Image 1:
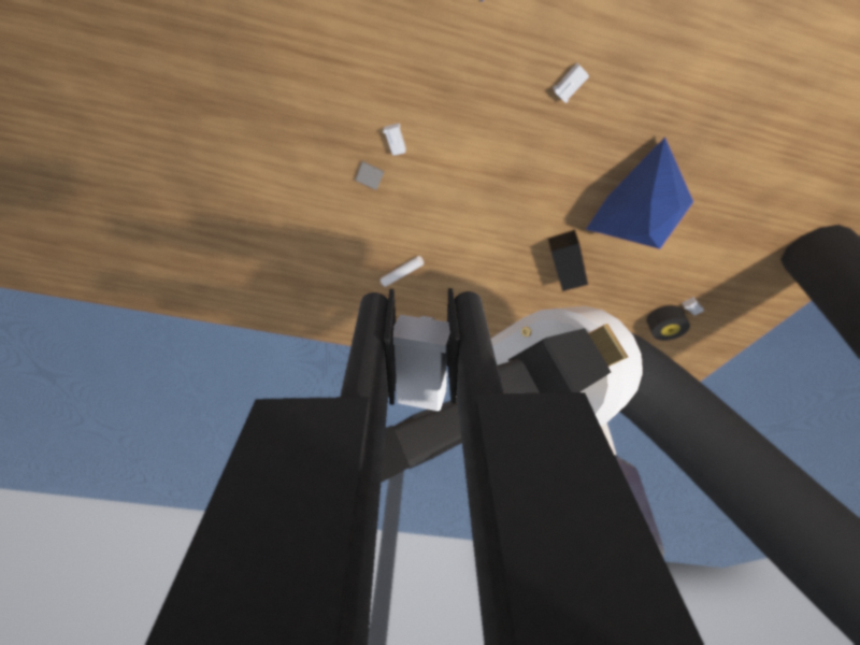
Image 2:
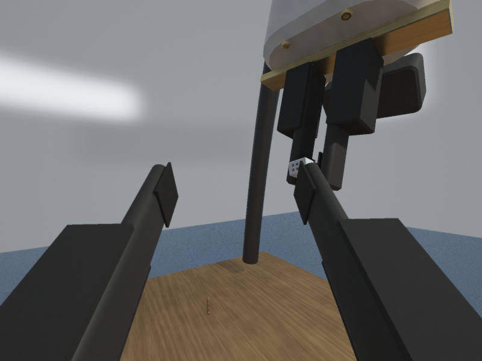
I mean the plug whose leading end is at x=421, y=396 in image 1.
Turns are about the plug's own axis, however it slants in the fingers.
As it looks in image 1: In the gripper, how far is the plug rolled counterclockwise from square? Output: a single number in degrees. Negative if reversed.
-15

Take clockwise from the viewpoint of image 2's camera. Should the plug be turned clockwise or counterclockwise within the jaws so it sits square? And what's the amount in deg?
clockwise, 15 degrees
